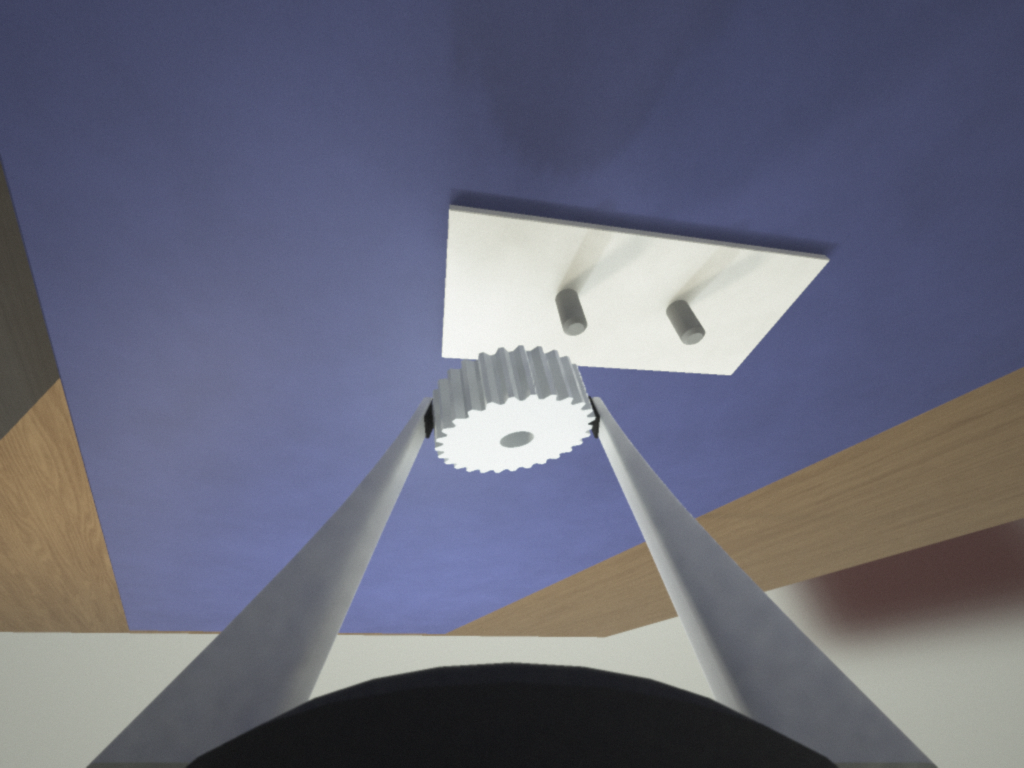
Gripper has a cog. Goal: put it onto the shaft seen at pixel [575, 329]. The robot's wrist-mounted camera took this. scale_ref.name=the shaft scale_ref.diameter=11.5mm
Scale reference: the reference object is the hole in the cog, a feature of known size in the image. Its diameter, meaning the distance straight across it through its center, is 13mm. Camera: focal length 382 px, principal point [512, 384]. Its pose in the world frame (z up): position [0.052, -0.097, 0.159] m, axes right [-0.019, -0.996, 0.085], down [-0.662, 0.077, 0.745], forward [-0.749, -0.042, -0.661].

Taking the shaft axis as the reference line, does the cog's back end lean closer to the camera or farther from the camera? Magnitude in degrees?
8° farther
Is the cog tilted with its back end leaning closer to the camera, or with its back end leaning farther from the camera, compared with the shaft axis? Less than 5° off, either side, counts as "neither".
Farther
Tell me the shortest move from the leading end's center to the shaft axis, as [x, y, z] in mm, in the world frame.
[0.7, -34.1, 0.0]
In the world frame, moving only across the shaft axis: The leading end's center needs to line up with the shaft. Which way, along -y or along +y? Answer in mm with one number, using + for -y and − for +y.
34.1
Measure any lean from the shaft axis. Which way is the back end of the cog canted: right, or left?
It's canted right.
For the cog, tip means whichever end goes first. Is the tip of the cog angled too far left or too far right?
Too far left
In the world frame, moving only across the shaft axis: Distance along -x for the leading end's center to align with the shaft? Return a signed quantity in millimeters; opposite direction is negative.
-0.7
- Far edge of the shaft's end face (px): [576, 335]
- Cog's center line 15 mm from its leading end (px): [514, 427]
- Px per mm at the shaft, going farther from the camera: 1.6
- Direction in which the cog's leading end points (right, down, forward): [-0.18, -0.81, 0.56]
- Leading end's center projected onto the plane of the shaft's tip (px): [501, 335]
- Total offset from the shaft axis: 34.1 mm
